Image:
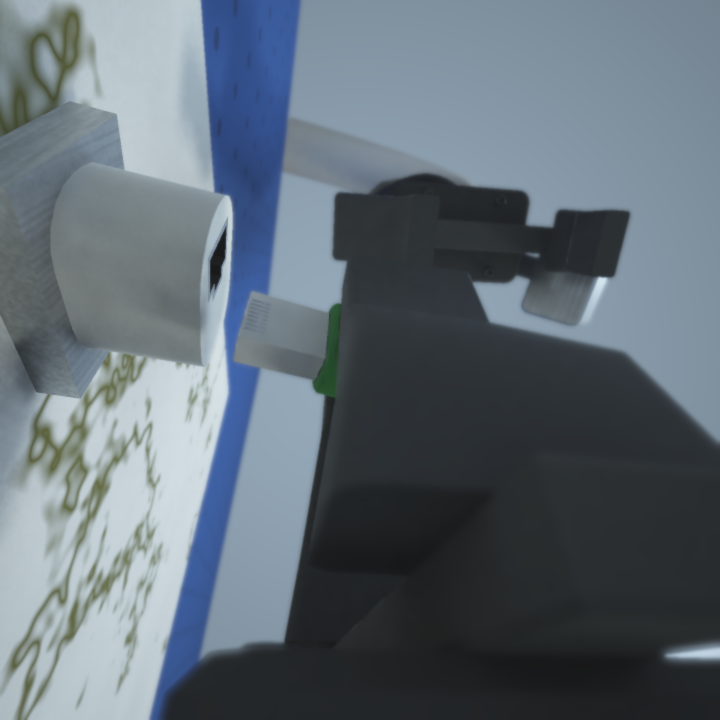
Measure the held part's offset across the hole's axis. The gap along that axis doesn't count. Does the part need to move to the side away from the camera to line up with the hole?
Yes
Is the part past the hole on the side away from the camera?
No
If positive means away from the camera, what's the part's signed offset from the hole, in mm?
-5.8 mm
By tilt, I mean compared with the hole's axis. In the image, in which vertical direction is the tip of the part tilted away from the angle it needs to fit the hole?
Up
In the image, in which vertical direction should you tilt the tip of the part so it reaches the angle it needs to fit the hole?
Down
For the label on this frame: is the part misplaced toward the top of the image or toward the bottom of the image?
Bottom
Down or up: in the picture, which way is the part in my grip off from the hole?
down
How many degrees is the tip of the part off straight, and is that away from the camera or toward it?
3.5°, toward the camera
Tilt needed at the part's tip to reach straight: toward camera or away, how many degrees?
Away, 3.5°
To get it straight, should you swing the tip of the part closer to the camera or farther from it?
farther
